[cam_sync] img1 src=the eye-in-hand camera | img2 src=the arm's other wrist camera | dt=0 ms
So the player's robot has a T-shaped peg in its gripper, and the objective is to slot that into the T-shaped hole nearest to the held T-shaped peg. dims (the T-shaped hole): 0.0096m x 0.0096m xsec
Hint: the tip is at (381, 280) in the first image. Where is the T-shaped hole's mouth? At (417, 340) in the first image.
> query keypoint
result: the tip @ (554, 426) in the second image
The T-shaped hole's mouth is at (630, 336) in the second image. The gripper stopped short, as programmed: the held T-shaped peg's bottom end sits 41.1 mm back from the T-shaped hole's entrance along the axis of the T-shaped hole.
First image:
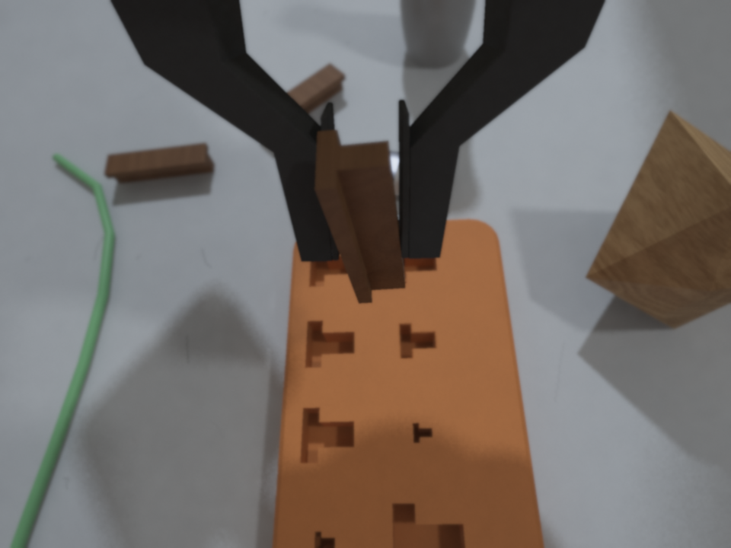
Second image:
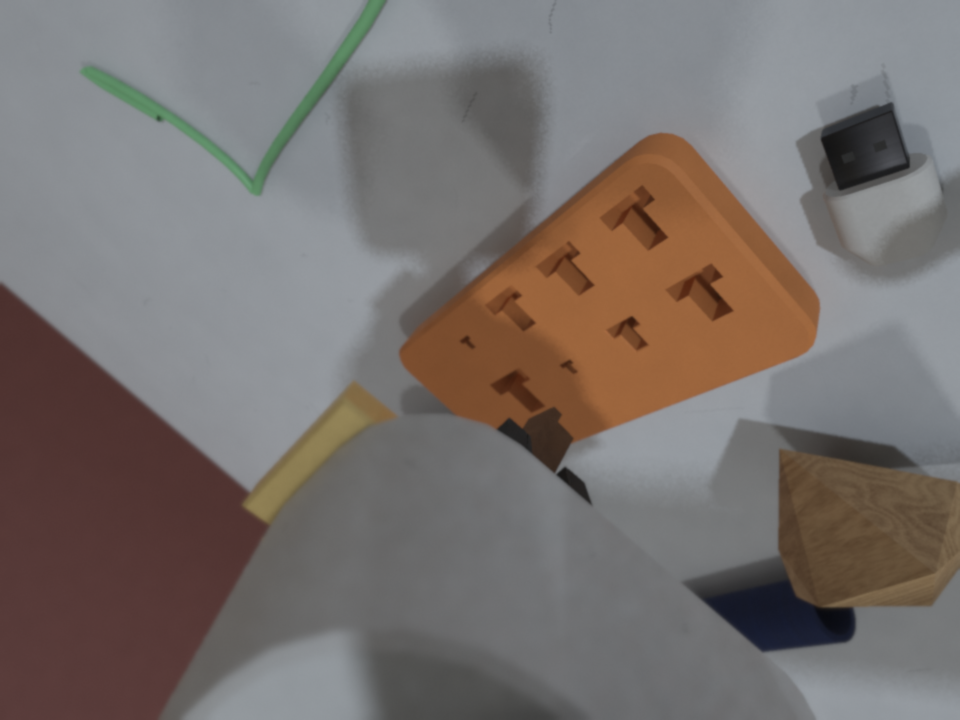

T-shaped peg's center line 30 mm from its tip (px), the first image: (359, 188)
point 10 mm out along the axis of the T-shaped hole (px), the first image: (418, 328)
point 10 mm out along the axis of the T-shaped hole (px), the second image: (619, 360)
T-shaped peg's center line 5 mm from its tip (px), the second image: (545, 442)
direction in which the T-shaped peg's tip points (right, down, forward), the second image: [0.46, -0.62, 0.64]
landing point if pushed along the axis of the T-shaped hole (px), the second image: (609, 316)
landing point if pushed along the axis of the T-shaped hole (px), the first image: (389, 342)
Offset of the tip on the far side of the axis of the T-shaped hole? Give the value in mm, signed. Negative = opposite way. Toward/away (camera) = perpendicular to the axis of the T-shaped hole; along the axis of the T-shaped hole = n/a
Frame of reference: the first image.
-1
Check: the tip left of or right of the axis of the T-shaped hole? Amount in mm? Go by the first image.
left, 8 mm
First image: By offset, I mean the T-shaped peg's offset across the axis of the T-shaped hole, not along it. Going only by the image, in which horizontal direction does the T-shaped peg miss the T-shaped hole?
Leftward
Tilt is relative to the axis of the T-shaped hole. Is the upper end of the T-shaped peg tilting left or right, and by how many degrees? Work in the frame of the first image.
Left, 3 degrees
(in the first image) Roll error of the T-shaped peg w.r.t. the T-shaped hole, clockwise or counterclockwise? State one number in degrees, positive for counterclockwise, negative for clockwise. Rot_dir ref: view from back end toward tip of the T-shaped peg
0
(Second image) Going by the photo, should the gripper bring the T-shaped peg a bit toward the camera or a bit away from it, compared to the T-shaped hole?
A bit away from the camera, 3 mm.
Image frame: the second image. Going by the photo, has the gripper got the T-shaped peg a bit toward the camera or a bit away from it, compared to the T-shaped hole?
A bit toward the camera, 3 mm.
